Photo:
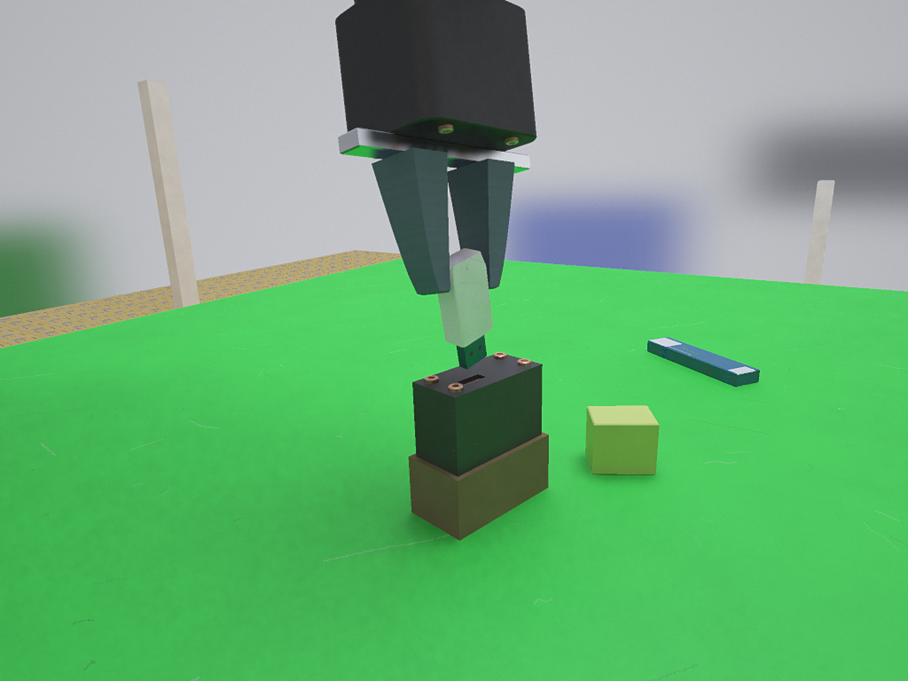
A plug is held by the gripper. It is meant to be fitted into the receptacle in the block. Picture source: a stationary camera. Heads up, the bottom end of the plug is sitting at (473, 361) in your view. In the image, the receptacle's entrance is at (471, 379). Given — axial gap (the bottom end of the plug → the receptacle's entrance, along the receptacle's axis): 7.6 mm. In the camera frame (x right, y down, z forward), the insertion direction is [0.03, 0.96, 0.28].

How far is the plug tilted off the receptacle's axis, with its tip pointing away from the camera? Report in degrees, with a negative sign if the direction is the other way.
13
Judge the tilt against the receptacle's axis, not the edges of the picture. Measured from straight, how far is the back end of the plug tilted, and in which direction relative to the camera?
13°, toward the camera
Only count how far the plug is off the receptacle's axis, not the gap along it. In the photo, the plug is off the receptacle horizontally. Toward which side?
The right side
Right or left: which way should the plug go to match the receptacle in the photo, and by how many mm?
Left, 1 mm
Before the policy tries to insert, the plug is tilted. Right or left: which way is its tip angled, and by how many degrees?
Right, 6 degrees
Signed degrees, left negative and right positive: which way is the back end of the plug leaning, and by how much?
-6°
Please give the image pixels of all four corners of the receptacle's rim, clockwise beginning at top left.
(456, 382), (477, 374), (486, 376), (464, 384)
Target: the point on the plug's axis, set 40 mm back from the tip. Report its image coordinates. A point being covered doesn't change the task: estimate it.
(460, 268)
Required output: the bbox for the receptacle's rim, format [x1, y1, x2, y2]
[456, 374, 486, 384]
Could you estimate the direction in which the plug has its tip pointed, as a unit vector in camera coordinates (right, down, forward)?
[0.13, 0.86, 0.49]
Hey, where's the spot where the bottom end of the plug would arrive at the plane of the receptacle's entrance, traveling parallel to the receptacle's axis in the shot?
(473, 379)
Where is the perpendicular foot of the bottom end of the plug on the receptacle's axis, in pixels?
(471, 361)
